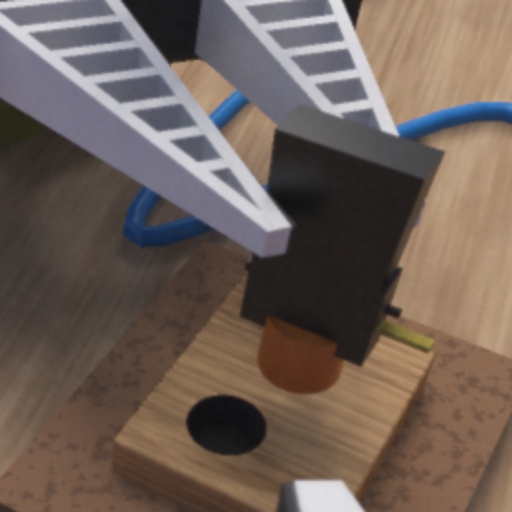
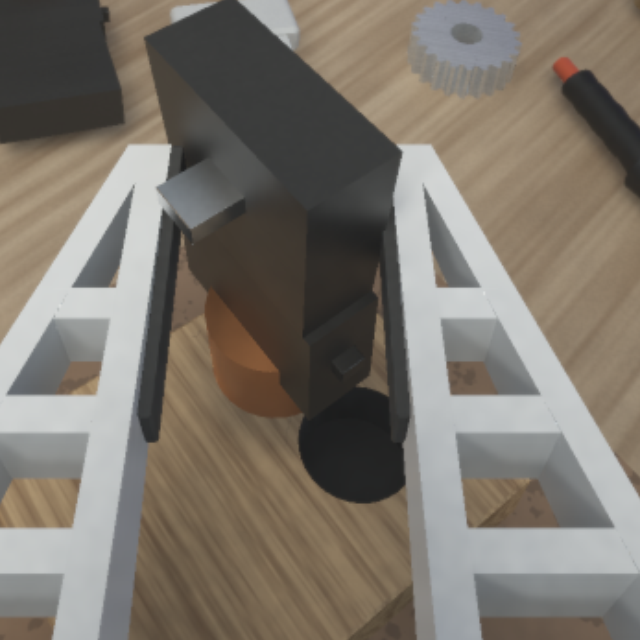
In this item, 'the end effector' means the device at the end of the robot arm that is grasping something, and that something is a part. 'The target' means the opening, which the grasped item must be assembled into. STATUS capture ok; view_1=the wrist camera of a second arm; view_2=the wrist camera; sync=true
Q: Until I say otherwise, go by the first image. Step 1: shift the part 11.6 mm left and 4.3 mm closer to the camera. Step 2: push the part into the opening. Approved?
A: Not yet. Swing the part's back end 4° closer to the camera, pivoting on its tip. Then make that move, and push it straight in.
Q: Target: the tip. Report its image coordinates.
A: (298, 366)
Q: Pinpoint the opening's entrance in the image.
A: (226, 424)
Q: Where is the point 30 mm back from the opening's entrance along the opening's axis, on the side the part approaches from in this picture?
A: (244, 317)
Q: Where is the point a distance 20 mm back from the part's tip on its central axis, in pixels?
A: (320, 284)
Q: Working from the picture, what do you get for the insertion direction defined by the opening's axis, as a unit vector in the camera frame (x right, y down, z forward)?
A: [0.00, 0.65, 0.76]
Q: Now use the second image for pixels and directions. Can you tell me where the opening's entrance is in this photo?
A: (358, 442)
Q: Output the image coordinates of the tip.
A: (276, 358)
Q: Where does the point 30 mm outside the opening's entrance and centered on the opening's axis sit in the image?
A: (386, 322)
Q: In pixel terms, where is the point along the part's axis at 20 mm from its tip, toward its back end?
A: (273, 272)
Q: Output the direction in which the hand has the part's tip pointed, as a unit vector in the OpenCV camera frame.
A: [0.00, 0.69, 0.72]
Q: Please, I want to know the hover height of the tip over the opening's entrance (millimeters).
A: 15.9
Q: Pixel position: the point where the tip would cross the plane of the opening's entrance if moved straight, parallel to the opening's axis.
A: (271, 417)
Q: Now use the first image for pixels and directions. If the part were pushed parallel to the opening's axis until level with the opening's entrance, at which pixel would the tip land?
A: (285, 420)
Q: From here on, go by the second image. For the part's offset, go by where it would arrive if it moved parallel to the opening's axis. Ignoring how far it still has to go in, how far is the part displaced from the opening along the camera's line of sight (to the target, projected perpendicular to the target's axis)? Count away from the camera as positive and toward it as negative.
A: +1.2 mm
